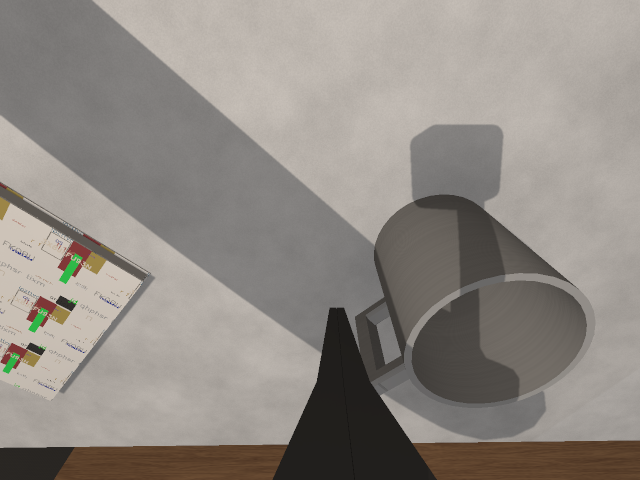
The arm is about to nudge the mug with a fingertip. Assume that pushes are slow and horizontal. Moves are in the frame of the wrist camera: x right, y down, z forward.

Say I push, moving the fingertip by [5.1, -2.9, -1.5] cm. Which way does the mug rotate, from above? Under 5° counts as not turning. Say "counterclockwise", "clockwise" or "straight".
clockwise
